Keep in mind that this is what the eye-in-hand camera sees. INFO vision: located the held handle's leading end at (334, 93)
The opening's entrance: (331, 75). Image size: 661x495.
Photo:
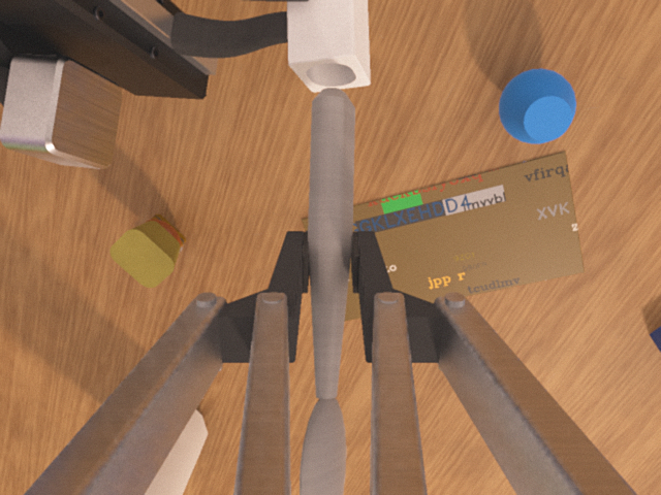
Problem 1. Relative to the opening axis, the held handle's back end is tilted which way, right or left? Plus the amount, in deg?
left, 3.1 degrees

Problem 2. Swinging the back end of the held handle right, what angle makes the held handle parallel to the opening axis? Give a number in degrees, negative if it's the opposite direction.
3.1

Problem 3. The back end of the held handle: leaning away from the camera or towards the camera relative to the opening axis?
towards

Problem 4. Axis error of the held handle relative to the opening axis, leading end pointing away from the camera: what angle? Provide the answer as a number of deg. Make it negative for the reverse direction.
2.4

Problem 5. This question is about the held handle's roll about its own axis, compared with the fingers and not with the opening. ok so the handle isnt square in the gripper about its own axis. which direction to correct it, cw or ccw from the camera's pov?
cw

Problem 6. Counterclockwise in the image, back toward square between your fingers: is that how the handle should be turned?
No

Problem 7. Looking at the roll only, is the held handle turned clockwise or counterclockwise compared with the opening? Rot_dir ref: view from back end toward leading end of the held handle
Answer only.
counterclockwise

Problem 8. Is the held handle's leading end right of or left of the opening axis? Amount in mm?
right, 0.7 mm

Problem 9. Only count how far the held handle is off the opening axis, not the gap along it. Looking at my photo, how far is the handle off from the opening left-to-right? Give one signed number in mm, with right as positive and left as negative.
+0.7 mm

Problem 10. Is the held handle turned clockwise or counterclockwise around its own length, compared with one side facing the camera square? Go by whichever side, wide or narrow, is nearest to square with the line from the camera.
counterclockwise

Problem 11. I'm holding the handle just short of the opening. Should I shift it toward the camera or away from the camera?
I should shift it away from the camera.

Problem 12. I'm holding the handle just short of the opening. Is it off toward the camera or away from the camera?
It's off toward the camera.
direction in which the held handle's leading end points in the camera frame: [0.03, -0.99, 0.12]
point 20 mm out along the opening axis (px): (333, 133)
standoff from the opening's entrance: 11.5 mm
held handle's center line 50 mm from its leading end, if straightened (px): (339, 253)
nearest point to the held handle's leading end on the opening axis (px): (332, 108)
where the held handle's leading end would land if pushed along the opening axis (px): (333, 58)
